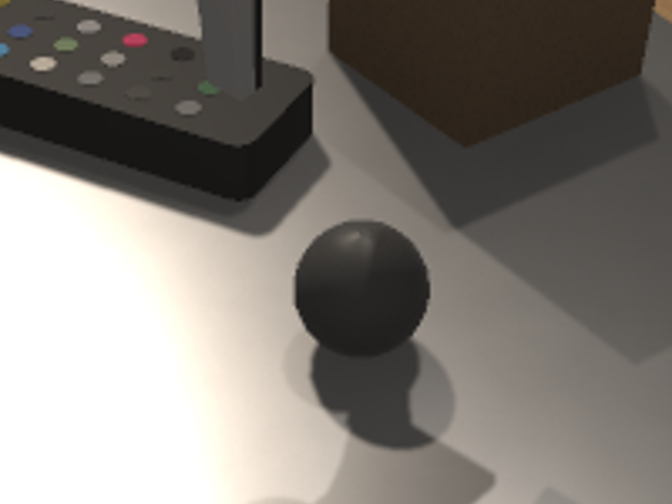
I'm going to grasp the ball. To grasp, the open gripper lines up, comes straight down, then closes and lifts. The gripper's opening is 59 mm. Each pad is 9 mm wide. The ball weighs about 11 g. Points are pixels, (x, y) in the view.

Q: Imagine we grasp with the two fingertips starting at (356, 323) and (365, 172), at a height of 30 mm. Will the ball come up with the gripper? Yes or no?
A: No
